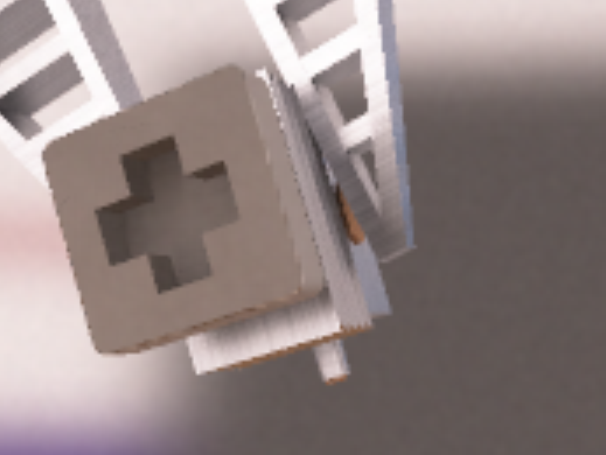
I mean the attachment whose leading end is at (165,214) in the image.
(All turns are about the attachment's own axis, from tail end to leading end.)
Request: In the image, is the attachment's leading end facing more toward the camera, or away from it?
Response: Toward
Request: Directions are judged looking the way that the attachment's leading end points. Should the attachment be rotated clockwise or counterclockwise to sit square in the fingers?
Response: Clockwise
